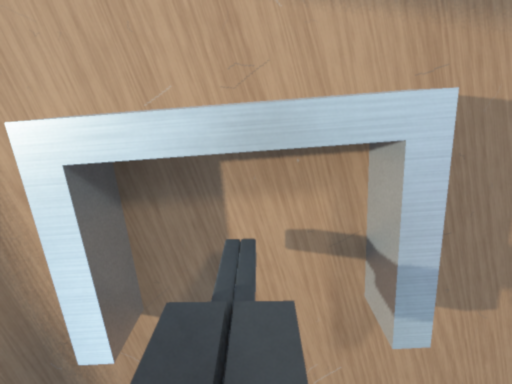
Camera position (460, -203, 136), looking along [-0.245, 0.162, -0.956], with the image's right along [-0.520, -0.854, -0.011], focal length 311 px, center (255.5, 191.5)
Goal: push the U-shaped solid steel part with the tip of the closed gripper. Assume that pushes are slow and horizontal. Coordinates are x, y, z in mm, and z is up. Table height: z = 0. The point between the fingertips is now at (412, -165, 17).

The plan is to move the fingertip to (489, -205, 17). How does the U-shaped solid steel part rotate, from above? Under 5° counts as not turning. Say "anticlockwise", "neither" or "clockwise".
neither

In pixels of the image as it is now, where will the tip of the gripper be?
(220, 17)

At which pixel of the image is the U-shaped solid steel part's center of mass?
(239, 192)
